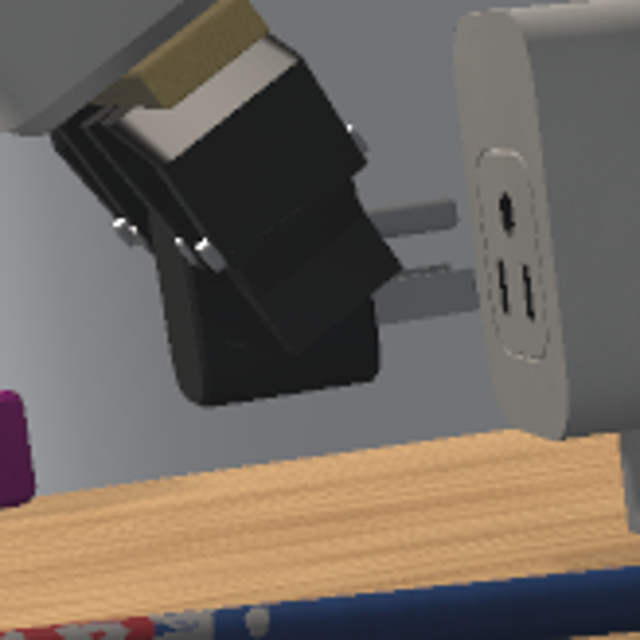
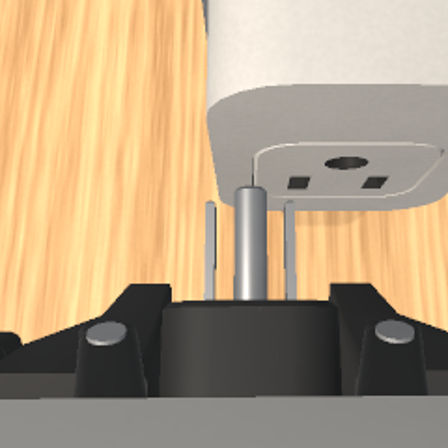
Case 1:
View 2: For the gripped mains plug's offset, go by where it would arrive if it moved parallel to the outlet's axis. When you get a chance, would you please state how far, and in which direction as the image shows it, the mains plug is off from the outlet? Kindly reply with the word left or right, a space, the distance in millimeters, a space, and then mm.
left 14 mm
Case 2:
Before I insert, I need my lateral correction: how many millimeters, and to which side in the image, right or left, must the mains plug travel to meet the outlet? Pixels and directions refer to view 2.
14 mm, right
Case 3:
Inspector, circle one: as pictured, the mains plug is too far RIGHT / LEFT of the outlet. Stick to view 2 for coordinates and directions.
Left
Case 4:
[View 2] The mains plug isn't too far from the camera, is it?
No, it isn't.
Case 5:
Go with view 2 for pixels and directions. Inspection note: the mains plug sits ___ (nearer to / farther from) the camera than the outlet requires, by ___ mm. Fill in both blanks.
Nearer to, 1 mm
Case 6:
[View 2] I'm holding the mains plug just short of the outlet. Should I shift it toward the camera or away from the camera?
I should shift it away from the camera.
